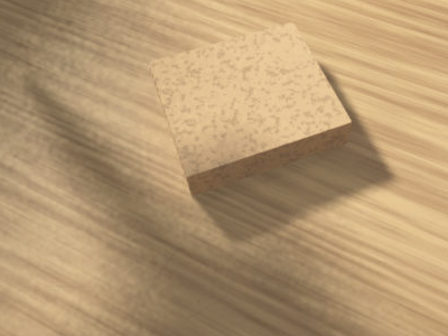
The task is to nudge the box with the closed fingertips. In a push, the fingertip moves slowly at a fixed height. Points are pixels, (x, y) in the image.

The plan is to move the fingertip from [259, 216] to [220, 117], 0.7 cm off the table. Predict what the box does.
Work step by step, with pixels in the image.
In the image, it goes mostly up.
The center of mass is at [246, 102].
The push's line passes left of the center of mass.
Pushing up, left of the center of mass, turns it clockwise.
Answer: It slides, and turns clockwise by about 20° (seen from above).
